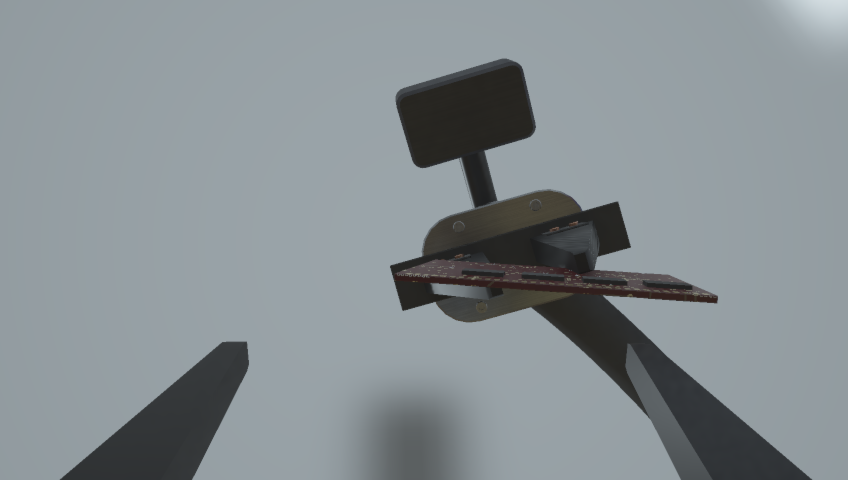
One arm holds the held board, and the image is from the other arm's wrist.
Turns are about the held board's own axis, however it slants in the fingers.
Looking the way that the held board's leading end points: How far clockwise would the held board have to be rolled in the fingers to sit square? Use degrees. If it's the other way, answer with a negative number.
19
